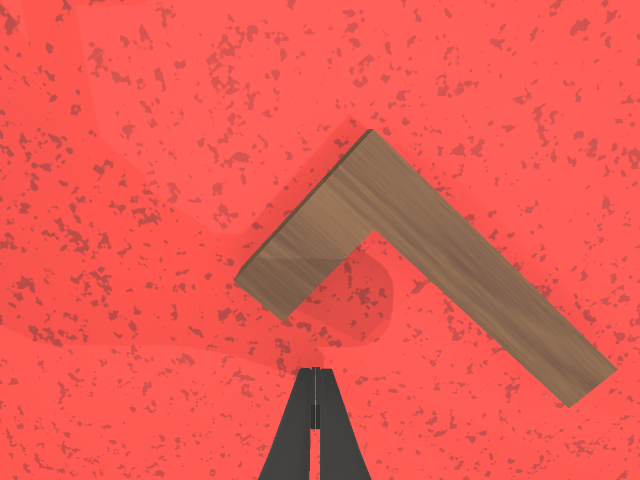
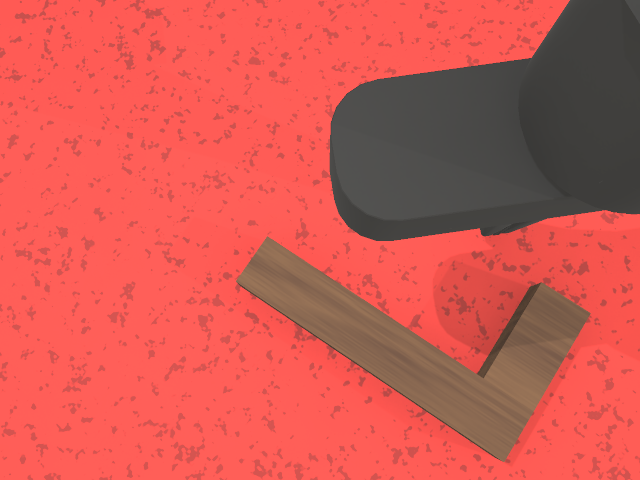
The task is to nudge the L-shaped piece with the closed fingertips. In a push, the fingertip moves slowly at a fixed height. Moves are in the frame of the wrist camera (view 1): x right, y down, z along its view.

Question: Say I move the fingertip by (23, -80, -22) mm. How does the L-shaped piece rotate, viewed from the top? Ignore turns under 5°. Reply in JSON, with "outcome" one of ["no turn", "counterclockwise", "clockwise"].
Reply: {"outcome": "clockwise"}
